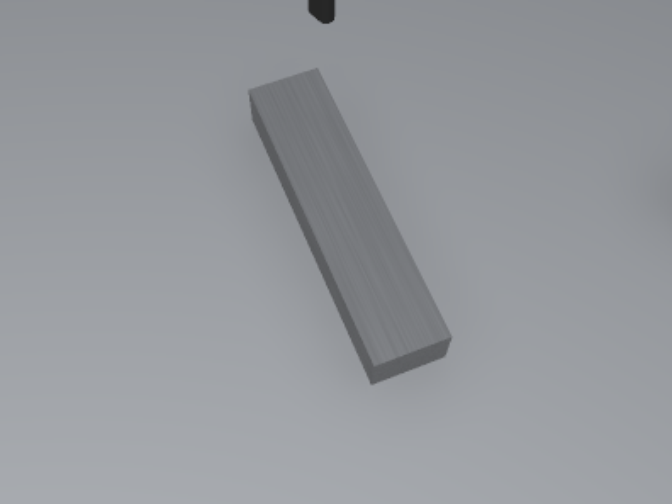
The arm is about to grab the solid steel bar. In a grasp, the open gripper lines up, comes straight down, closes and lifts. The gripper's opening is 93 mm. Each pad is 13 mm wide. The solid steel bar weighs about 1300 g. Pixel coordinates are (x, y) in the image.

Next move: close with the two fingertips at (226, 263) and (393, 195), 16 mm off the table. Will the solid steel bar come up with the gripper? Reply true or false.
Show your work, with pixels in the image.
Way in: clear.
The fingers overlap it by 10 mm from their tips.
Width at the pads: 39 mm
Once gripped, the pads press on it head-on.
Weight: about 1300 g
Center of mass: (343, 218), 1 mm horizontally from the middle of where it's gripped
The pads can hold that.
Answer: true
